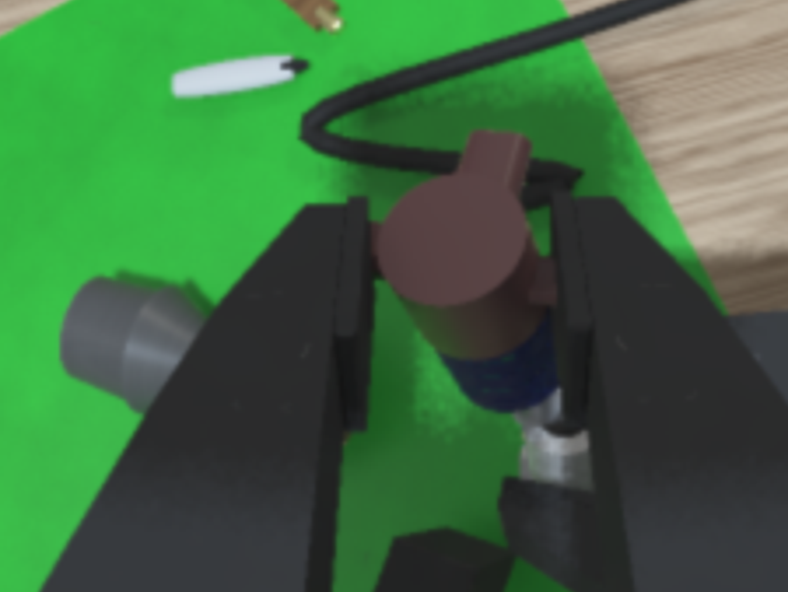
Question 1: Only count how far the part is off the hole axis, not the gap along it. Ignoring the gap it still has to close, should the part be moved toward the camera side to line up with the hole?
Yes
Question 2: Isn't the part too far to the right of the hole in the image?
No
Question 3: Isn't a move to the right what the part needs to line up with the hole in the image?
Yes
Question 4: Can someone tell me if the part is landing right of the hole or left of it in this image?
It's landing left of it.
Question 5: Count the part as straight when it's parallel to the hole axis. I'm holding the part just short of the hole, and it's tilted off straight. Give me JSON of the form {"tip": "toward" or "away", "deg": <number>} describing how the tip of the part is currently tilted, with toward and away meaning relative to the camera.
{"tip": "away", "deg": 2}
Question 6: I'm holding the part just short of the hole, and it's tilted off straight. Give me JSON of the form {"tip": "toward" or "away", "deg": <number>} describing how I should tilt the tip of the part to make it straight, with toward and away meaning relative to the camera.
{"tip": "toward", "deg": 2}
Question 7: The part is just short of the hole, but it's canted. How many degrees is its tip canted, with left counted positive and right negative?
-7°
